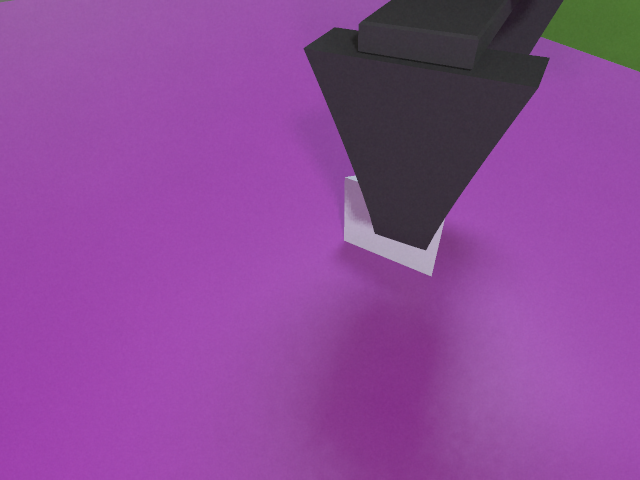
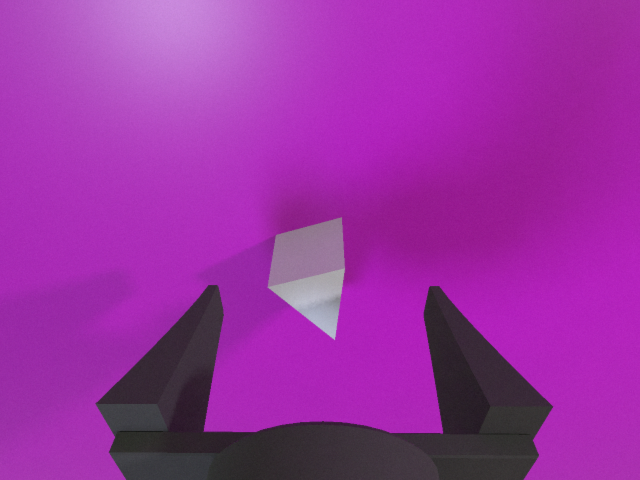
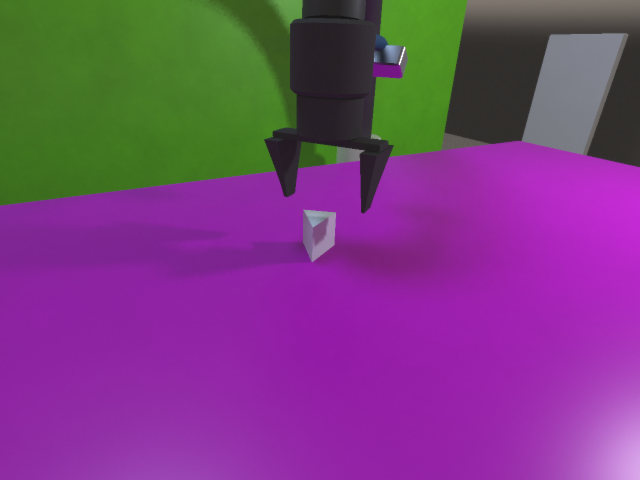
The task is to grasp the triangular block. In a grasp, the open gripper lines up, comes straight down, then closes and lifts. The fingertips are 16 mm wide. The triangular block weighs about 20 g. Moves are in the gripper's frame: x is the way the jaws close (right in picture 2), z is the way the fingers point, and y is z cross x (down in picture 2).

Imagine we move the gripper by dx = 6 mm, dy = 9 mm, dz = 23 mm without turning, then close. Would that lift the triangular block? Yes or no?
Yes
